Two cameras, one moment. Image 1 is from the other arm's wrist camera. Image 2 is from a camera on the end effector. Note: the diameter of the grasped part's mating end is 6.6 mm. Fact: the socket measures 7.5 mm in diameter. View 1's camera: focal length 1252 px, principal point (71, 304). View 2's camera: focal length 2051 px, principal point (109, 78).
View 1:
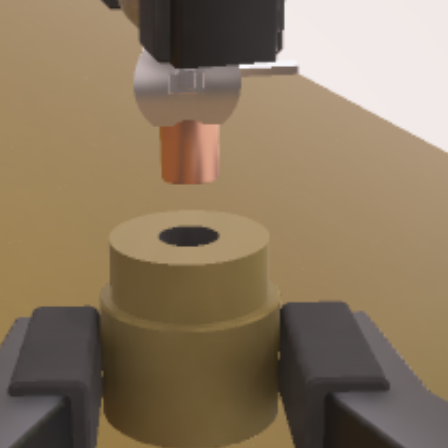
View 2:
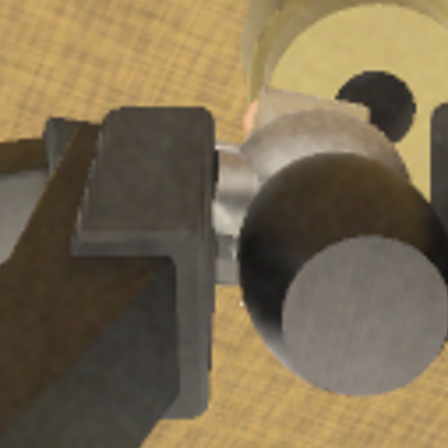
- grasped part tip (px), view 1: (190, 178)
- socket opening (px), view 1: (188, 235)
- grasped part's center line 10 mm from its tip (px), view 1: (187, 90)
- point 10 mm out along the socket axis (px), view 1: (188, 158)
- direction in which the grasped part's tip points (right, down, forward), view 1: [0.06, 0.95, 0.32]
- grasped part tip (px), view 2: (281, 126)
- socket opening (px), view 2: (374, 110)
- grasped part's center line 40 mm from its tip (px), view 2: (356, 293)
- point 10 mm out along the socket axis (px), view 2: (385, 143)
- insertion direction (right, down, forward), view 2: [0.03, -0.27, 0.96]
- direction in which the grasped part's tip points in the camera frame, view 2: [-0.05, -0.26, 0.97]
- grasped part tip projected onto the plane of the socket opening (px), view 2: (275, 93)
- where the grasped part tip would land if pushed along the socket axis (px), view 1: (191, 262)
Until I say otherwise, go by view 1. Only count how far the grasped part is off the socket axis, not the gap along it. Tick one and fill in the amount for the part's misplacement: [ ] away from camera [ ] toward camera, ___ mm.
Toward camera, 9.2 mm
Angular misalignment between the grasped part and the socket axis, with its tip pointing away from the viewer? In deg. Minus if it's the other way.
-4.2
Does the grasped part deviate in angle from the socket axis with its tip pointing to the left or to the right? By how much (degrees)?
right, 1.3 degrees
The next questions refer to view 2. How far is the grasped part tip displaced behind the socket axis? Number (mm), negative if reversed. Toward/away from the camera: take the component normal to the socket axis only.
-3.9
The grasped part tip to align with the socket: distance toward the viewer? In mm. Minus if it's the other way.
-3.9
